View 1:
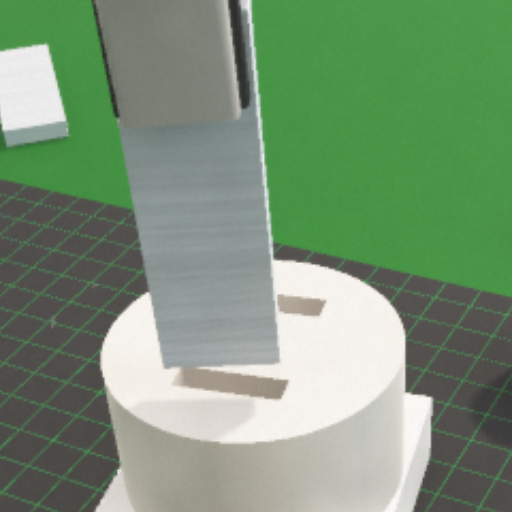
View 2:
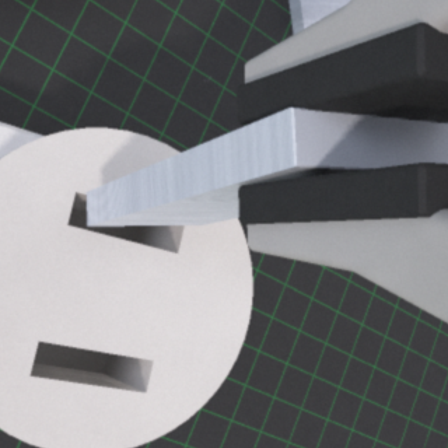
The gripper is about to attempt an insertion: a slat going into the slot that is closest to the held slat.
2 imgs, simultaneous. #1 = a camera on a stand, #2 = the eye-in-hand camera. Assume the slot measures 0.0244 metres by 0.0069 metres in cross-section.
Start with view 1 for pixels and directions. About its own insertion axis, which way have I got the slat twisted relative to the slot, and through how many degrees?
Counterclockwise, through 15.1 degrees.
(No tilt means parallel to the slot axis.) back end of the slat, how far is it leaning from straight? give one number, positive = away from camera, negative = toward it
-3.4°
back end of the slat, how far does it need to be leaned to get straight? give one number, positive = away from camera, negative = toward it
+3.4°
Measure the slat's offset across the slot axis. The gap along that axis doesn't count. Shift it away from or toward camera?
Away
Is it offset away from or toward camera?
Toward
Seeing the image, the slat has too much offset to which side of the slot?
The left
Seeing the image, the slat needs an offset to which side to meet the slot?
The right
